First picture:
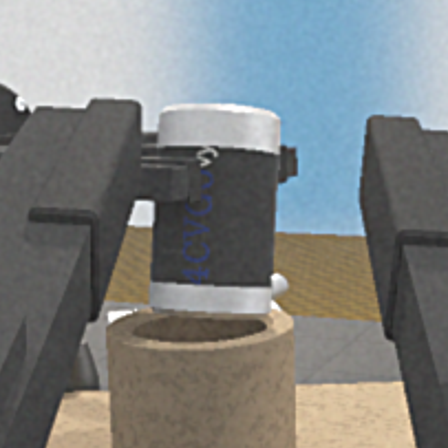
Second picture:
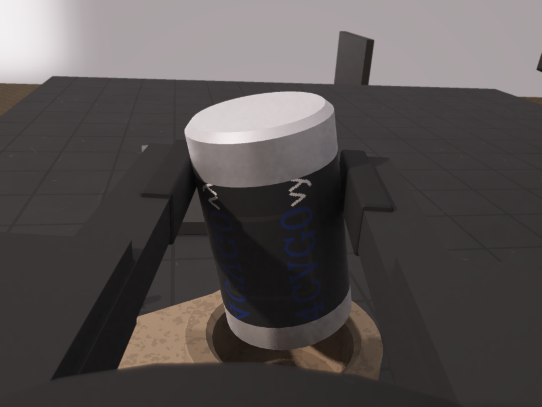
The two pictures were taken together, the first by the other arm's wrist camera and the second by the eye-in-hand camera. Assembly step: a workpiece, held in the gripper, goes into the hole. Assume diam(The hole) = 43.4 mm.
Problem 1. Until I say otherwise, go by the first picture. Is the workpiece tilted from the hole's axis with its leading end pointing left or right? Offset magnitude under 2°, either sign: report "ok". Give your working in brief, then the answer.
Leading end at (209, 314)
50 mm back along its center line: (217, 157)
If it were straight, that would be at (203, 157)
The difference has a component of 14.4 px right
At about 3.2 px/mm, that's 14.4 / 3.2 = 4.5 mm
Its top leans asin(4.5 / 50) = 5° that way, so its leading end points left
So: left

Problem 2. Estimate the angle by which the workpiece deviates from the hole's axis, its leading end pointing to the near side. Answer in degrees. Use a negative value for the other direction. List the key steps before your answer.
If it were straight, the workpiece would be seen about 76° from end-on
It's seen about 87° from end-on
Its top leans 87 - 76 = 11° to the far side, so its leading end points to the near side
So: +11

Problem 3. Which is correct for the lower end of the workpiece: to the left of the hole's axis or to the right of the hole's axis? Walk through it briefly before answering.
Leading end at (209, 314), hole at (199, 323)
Gap along the axis ≈ 3.7 mm
Pushed straight in, it lands at (209, 326)
Its miss has a component of 9.8 px right
Scale that way ≈ 3.14 px/mm
Offset = 9.8 / 3.14 = 3.1 mm
So: right

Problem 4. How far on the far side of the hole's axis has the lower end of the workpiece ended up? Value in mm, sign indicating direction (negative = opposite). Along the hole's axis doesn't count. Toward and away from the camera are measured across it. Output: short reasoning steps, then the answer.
The first picture: leading end at (209, 314), hole at (199, 323)
The second picture: leading end at (289, 310), hole at (283, 330)
Let g be the gap along the axis, d the offset away from the first picture's camera, and s the offset to the right in the first picture
s ≈ 3.1 mm
In the first picture it looks 2.5 mm out along the axis: 0.97 g + 0.25 d = 2.5
In the second picture it looks 1.3 mm across the axis (right is positive): -0.76 d - 0.65 s = 1.3
Solving: g = 3.7 mm, d = -4.4 mm
So: -4.4
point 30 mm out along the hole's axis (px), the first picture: (196, 231)
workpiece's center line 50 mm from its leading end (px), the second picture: (265, 162)
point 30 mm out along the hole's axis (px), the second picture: (290, 243)
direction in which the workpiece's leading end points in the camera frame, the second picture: [0.14, 0.89, 0.43]
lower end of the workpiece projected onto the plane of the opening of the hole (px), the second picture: (288, 320)
